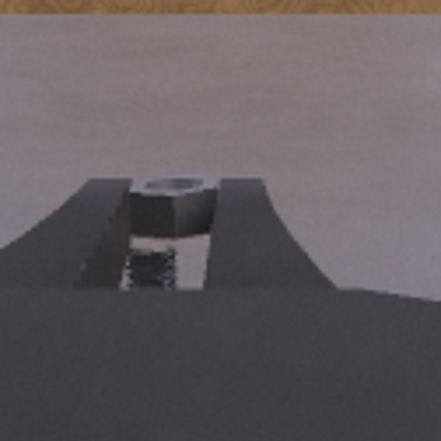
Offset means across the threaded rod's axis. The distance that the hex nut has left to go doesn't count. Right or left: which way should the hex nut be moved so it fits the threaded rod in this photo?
left
